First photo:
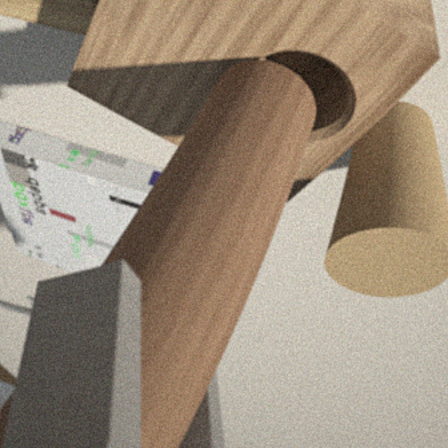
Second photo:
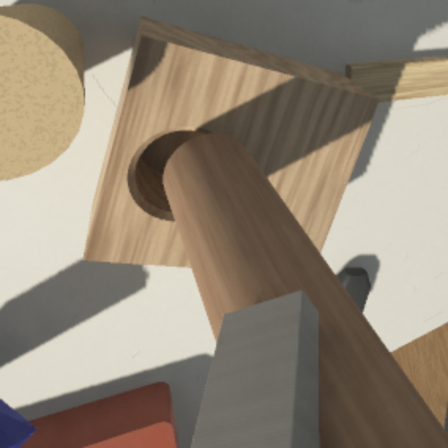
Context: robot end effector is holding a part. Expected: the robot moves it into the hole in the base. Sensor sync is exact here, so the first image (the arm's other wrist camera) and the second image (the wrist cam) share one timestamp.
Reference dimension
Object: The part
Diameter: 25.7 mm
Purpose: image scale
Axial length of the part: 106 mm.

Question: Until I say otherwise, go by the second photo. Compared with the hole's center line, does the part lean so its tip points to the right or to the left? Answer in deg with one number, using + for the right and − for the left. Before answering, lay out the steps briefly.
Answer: Tip at (207, 170)
50 mm back along its center line: (270, 292)
If it were straight, that would be at (241, 285)
The difference has a component of 26.5 px to the right
At about 5.12 px/mm, that's 26.5 / 5.12 = 5.2 mm
Its tail end leans asin(5.2 / 50) = 6° that way, so its tip points to the left
So: -6
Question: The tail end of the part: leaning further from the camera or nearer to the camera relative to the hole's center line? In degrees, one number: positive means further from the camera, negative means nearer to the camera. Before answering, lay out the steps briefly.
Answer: If it were straight, the part would be seen about 28° from end-on
It's seen about 34° from end-on
Its tail end leans 34 - 28 = 6° further from the camera, so its tip points nearer to the camera
So: 6
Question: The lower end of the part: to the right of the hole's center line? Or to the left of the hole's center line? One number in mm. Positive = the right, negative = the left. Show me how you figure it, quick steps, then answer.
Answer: Tip at (207, 170), hole at (183, 175)
Gap along the axis ≈ 1.7 mm
Pushed straight in, it lands at (206, 167)
Its miss has a component of 24.1 px to the right
Scale that way ≈ 3.52 px/mm
Offset = 24.1 / 3.52 = 6.8 mm
So: 6.8
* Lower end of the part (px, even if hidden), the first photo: (266, 101)
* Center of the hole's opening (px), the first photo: (294, 99)
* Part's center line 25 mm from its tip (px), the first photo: (234, 169)
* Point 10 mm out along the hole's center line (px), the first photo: (288, 127)
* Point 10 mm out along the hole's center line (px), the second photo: (187, 192)
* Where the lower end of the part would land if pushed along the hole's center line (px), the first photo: (267, 96)
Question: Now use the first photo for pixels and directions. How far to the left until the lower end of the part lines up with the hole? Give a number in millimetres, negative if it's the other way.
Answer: -6.8
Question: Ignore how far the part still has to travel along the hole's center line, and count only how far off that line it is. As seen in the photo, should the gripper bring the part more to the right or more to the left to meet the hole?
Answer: It should bring it more to the right.
